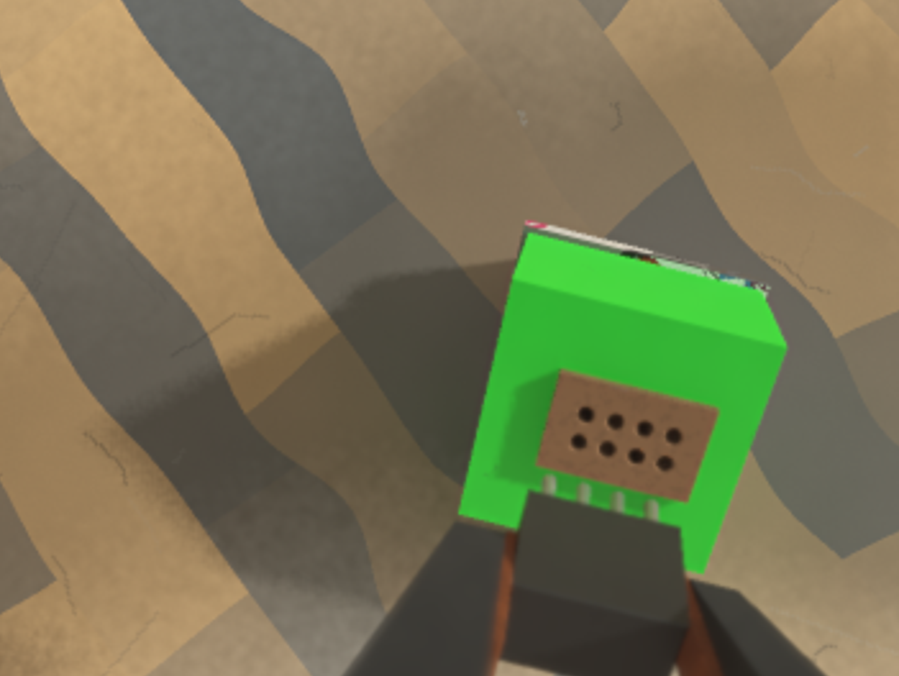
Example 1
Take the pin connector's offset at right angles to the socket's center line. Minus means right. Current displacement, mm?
4.5 mm
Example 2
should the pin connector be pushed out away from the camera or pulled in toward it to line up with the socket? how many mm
pushed out away from the camera, 0.7 mm
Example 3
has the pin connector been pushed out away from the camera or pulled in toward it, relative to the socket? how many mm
pulled in toward the camera, 0.7 mm
